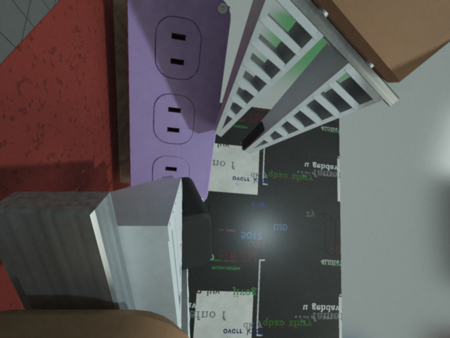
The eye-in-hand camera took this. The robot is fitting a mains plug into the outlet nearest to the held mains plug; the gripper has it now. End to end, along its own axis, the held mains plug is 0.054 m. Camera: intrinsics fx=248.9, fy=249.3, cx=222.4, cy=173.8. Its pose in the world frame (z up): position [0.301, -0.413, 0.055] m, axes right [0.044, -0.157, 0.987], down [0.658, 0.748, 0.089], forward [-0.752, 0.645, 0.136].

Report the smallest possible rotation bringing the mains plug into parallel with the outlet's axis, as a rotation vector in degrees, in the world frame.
[4, 14, 0]
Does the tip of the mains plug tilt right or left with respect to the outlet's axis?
left
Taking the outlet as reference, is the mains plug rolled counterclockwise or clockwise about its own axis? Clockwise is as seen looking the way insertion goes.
counterclockwise
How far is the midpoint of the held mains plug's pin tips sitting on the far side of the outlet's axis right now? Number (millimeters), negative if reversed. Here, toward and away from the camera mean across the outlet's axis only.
-5.0
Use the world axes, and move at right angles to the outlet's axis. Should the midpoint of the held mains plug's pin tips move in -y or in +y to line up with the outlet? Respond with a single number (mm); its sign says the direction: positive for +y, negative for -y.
+4.8
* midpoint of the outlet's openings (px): [170, 177]
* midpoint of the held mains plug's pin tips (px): [168, 186]
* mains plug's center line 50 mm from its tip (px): [184, 240]
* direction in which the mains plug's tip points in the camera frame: [-0.33, -0.44, 0.84]
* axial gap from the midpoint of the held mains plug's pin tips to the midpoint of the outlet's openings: 22.4 mm
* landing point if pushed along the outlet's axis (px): [171, 170]
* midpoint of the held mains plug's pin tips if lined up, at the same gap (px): [166, 193]
